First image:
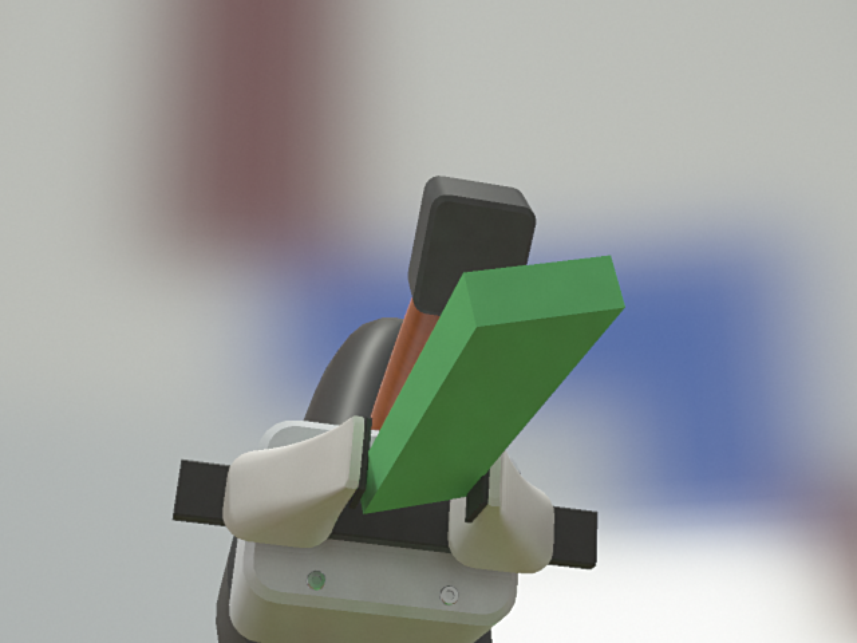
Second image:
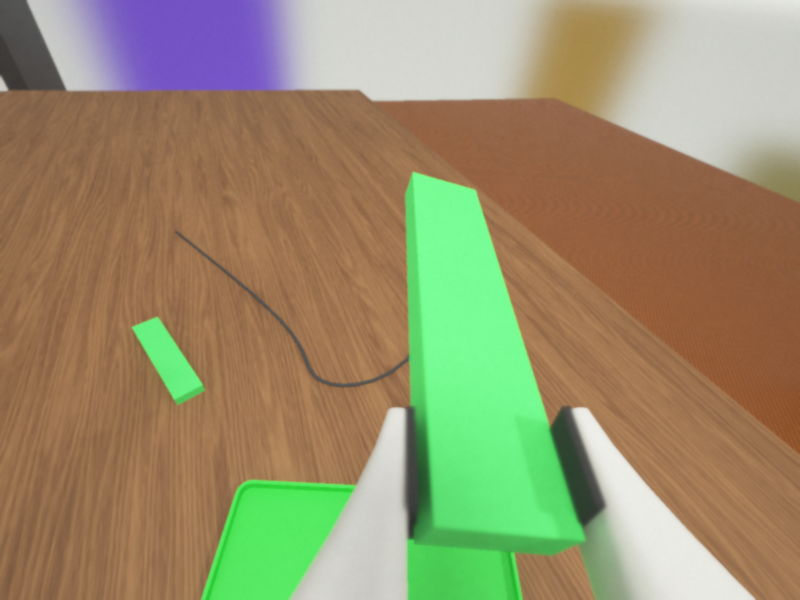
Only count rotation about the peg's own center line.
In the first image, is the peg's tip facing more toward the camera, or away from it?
Toward
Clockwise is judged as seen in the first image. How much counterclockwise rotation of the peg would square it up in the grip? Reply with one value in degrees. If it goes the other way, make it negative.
-17
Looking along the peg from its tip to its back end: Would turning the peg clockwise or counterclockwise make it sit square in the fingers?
Clockwise
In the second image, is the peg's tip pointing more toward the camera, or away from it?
Away
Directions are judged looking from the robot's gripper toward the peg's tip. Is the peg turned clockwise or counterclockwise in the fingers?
Clockwise
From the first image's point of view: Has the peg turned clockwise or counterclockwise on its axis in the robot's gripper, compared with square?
Counterclockwise
